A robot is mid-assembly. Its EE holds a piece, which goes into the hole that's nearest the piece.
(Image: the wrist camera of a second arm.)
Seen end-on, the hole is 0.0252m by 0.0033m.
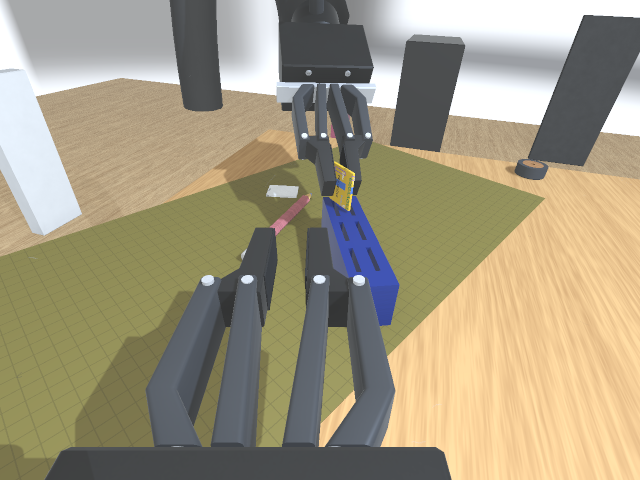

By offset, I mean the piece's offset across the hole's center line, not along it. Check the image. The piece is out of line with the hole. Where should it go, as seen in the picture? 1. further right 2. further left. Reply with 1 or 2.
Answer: 2

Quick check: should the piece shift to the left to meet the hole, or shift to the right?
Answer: It should shift to the left.

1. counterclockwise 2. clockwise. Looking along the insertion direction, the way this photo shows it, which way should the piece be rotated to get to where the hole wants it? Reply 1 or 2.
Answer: 2

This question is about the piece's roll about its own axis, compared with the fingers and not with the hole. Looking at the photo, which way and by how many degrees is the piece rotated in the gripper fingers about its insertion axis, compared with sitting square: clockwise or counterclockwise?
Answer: counterclockwise, 28°
